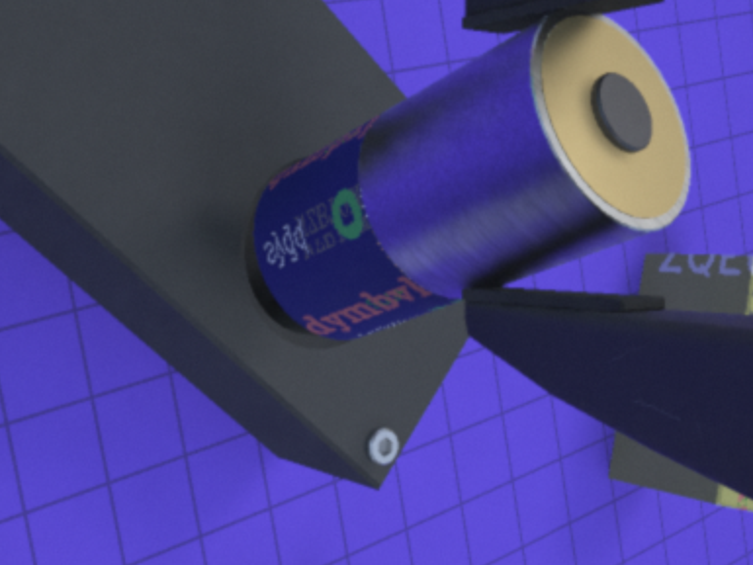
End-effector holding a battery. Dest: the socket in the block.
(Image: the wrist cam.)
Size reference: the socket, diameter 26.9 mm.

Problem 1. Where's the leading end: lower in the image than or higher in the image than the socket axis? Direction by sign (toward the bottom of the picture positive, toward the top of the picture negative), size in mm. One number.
-0.1
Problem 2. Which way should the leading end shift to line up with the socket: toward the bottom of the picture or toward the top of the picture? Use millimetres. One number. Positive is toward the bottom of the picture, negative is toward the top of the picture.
0.1
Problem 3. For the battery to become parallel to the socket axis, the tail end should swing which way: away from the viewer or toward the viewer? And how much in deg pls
toward, 4°
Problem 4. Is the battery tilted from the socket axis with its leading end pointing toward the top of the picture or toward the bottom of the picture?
down
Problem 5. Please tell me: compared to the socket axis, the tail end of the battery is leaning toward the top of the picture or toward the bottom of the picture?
up
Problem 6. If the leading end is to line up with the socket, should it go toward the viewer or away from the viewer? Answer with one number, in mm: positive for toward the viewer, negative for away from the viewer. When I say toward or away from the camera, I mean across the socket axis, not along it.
-10.2
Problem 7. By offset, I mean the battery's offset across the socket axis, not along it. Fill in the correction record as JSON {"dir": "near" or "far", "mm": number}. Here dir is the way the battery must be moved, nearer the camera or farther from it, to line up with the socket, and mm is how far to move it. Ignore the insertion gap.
{"dir": "far", "mm": 10.2}
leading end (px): (327,251)
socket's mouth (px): (323,251)
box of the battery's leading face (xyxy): [252, 166, 395, 340]
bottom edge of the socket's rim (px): (320,336)
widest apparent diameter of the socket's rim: 169 px
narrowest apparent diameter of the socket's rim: 137 px
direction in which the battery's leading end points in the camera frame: [-0.57, 0.31, 0.76]
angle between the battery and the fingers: 18°
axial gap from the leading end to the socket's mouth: 15.2 mm
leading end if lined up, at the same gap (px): (383,253)
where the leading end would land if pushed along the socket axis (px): (269,249)
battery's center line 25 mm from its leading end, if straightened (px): (446,255)
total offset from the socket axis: 10.2 mm
